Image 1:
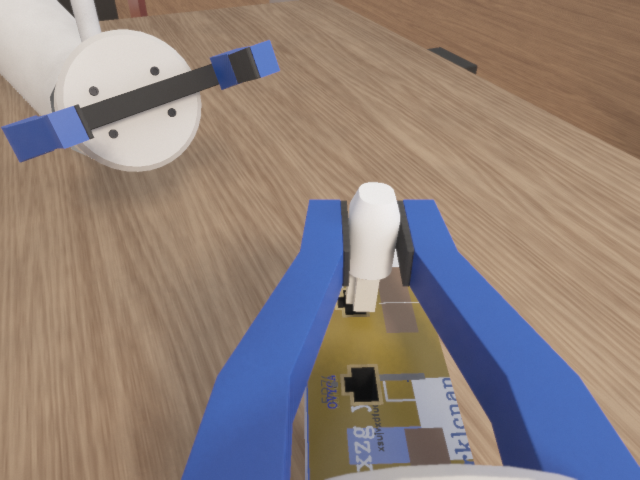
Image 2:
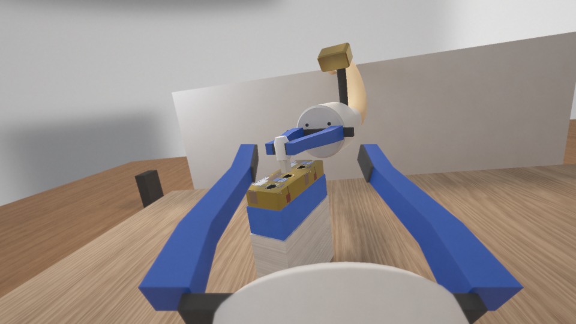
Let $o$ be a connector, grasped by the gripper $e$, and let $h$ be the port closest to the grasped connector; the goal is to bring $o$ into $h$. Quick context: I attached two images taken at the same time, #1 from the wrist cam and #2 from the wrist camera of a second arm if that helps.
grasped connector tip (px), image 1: (362, 299)
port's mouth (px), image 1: (354, 301)
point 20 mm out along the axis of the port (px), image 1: (356, 254)
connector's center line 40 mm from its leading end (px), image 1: (376, 193)
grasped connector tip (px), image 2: (286, 171)
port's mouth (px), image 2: (287, 175)
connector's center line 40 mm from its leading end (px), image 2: (280, 136)
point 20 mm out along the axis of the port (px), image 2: (285, 158)
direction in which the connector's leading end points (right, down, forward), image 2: [0.17, 0.96, 0.22]
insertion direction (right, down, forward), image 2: [0.13, 0.96, 0.24]
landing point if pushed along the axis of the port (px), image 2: (287, 175)
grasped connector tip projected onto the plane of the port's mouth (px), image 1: (362, 307)
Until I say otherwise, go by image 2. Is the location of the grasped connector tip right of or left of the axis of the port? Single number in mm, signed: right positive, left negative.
-0.4
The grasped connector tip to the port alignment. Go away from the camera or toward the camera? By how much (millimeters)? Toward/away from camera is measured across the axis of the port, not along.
toward, 3.7 mm
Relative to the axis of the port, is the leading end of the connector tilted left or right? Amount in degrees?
right, 3°
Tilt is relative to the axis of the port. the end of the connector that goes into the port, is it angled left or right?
right
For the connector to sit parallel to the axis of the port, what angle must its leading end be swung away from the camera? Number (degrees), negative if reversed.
1
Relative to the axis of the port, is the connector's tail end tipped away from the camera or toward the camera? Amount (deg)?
away, 1°
